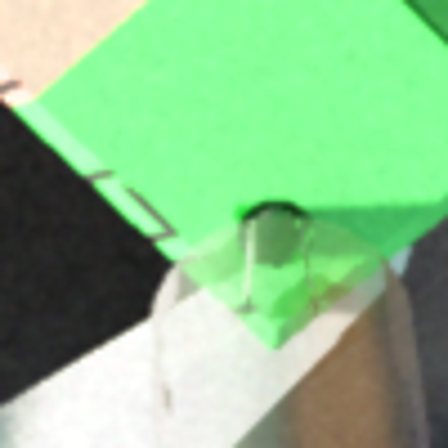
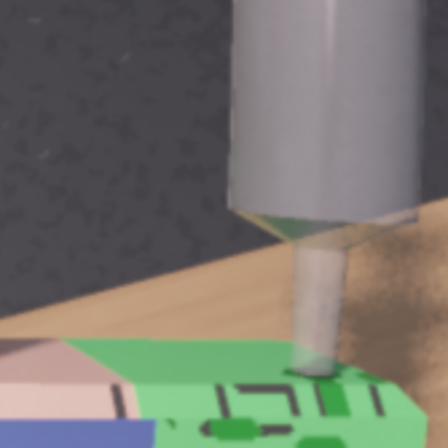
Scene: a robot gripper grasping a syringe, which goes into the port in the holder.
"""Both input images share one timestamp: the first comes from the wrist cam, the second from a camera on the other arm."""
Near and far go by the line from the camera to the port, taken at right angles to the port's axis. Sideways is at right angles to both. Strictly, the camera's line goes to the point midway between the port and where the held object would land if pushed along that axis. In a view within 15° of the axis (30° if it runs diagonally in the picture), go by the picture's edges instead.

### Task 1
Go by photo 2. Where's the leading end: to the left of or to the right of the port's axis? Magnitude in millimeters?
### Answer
0 mm
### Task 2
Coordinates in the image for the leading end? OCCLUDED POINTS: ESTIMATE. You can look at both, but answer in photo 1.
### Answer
(276, 234)
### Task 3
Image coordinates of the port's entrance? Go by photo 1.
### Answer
(276, 233)
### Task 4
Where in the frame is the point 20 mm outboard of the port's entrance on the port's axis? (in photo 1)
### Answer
(284, 375)
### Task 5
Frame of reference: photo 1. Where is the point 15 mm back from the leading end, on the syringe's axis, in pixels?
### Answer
(282, 338)
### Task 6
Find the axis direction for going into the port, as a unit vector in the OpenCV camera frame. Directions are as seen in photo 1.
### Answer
[0.01, -0.47, 0.88]
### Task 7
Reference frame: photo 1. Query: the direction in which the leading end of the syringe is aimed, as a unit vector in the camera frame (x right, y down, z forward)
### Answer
[0.01, -0.47, 0.88]
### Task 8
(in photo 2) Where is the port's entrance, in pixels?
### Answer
(312, 373)
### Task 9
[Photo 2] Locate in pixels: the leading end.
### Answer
(312, 371)
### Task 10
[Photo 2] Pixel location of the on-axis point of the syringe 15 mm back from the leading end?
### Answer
(323, 204)
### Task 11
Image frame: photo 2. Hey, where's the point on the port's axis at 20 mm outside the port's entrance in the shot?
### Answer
(326, 149)
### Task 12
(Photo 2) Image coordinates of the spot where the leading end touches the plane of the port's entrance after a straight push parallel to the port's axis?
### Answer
(312, 373)
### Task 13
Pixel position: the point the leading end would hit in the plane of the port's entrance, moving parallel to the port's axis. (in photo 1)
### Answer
(276, 233)
